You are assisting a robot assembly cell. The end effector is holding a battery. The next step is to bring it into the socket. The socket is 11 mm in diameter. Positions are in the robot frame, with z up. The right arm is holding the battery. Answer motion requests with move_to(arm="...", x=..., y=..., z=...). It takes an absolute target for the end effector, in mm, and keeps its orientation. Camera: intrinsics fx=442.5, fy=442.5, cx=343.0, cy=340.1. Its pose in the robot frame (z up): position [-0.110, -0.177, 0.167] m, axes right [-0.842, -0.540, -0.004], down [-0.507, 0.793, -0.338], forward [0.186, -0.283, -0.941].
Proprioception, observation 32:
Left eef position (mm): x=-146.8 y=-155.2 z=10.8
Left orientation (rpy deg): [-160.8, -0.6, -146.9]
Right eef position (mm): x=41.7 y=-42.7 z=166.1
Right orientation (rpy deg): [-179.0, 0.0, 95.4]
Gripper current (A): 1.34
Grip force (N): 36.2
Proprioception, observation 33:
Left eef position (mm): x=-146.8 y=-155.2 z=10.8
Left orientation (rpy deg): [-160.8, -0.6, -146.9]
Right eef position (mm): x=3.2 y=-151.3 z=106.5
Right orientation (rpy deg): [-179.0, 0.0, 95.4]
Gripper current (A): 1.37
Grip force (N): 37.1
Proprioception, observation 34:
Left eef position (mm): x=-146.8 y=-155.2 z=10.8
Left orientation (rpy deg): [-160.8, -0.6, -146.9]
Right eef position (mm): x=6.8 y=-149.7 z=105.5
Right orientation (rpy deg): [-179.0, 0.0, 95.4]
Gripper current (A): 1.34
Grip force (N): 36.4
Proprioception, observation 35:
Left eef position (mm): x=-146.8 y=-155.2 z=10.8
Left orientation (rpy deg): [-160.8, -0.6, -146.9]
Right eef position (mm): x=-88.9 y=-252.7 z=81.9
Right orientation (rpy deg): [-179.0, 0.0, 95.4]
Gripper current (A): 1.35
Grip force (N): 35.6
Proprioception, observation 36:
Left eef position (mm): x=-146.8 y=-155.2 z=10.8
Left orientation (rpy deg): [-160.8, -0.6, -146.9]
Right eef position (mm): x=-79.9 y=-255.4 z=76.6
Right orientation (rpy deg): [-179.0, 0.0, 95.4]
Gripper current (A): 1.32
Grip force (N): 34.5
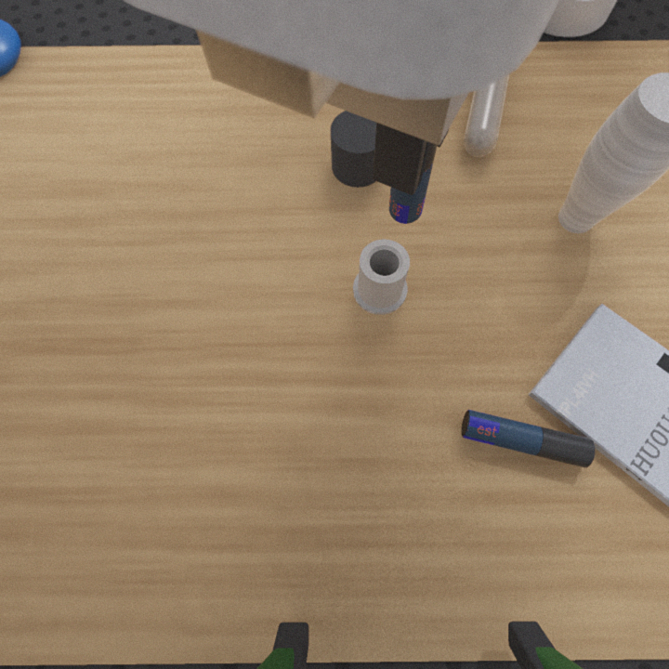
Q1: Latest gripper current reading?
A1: 1.32 A
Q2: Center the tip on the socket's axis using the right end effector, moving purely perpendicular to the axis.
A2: move_to(arm="right", x=-77.9, y=-250.3, z=76.6)
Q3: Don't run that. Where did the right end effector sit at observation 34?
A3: x=6.8 y=-149.7 z=105.5
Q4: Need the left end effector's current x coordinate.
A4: -146.8 mm
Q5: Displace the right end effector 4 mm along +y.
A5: move_to(arm="right", x=-79.9, y=-251.4, z=76.6)
